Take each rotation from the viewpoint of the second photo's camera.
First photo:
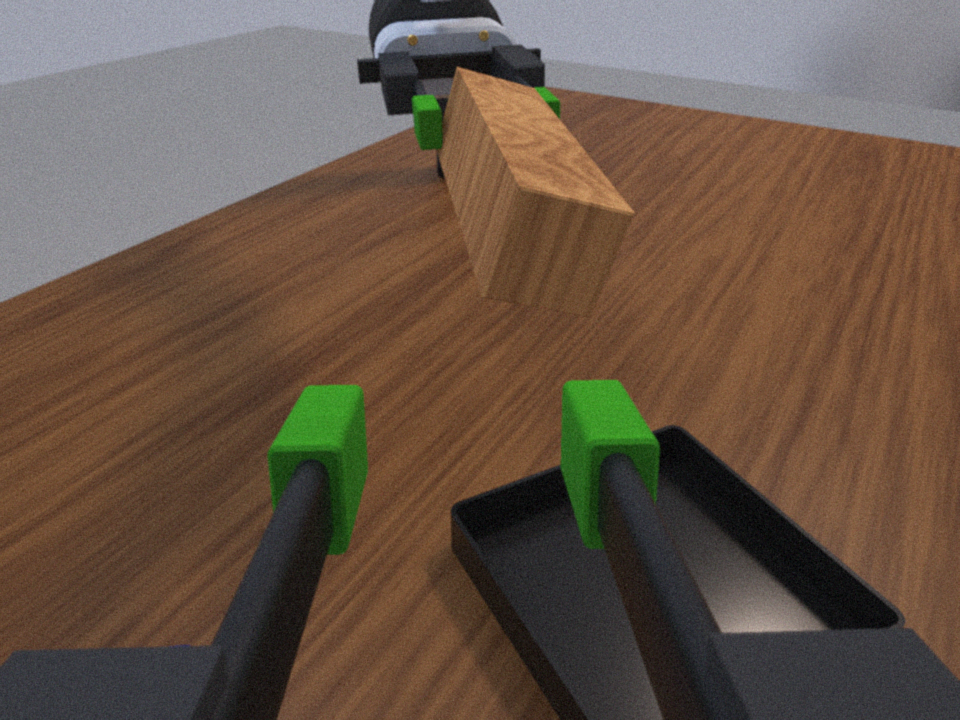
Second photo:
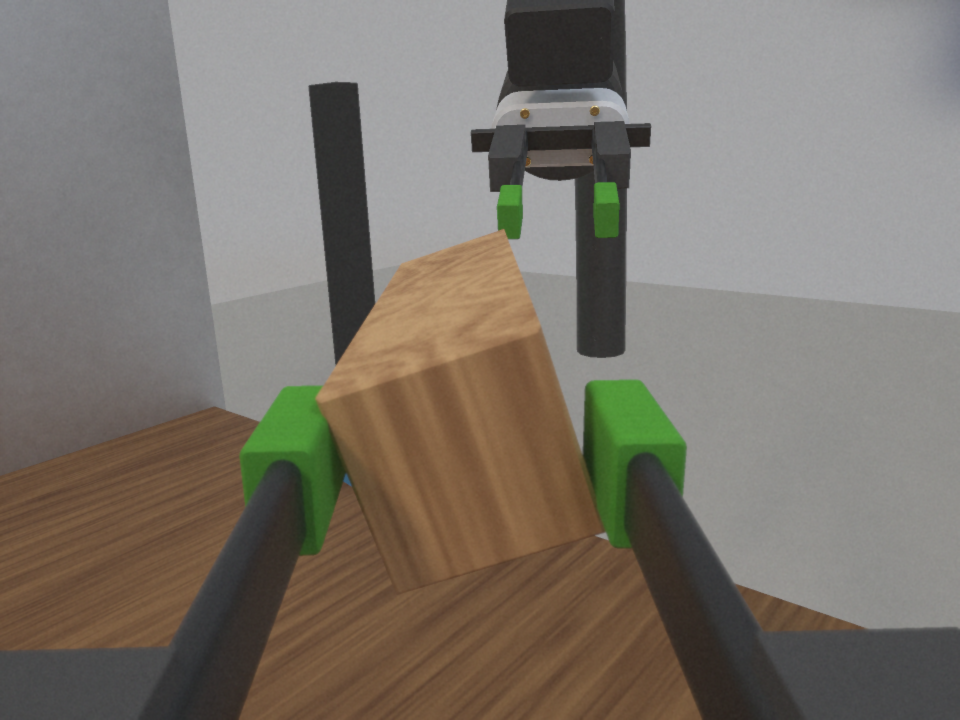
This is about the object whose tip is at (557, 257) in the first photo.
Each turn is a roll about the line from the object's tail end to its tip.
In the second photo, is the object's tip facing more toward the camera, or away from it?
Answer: away
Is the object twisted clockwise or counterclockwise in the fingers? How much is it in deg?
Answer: counterclockwise, 17.8°
